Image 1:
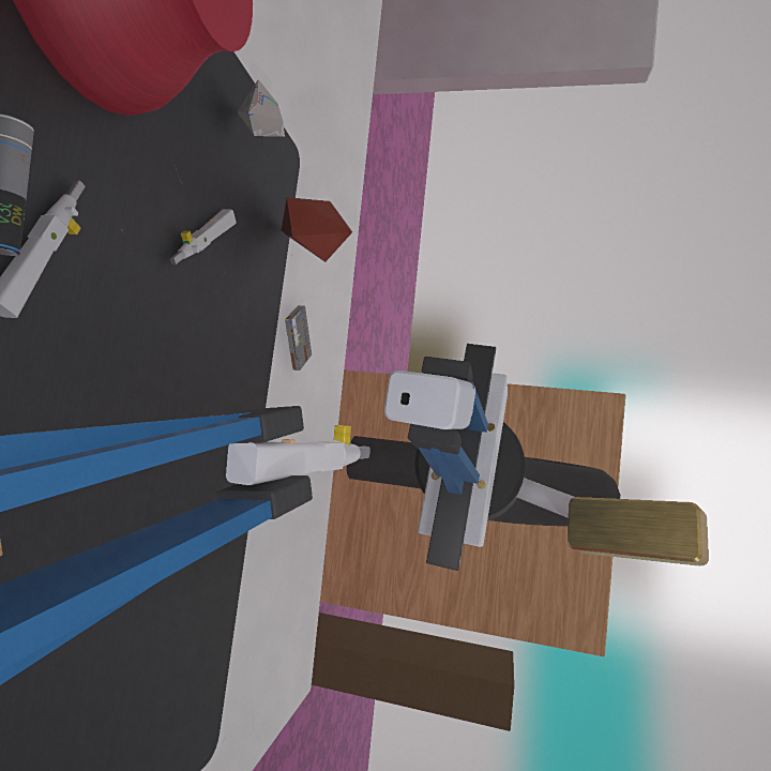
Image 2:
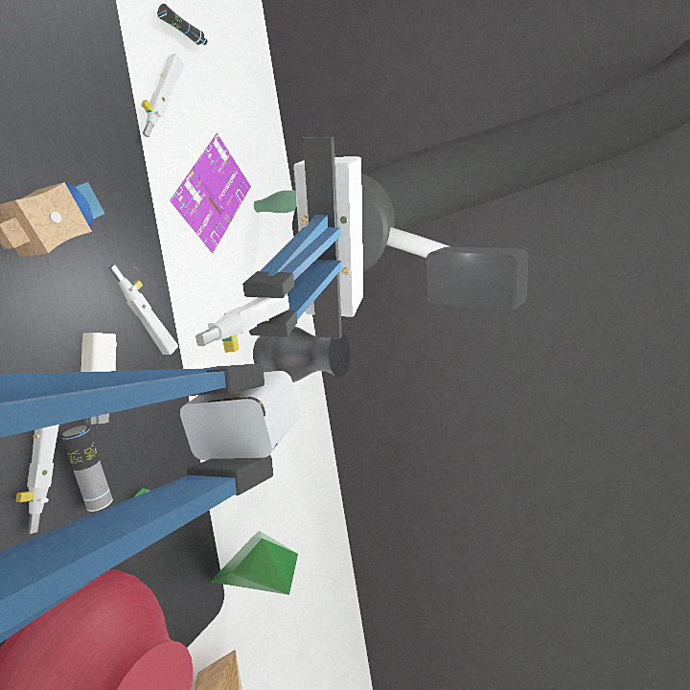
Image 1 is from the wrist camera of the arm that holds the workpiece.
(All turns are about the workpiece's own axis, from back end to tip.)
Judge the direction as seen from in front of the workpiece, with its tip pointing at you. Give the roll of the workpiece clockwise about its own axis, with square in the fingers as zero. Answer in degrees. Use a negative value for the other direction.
-7

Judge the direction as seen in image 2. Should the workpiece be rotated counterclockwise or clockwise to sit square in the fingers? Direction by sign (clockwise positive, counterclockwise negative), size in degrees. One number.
7
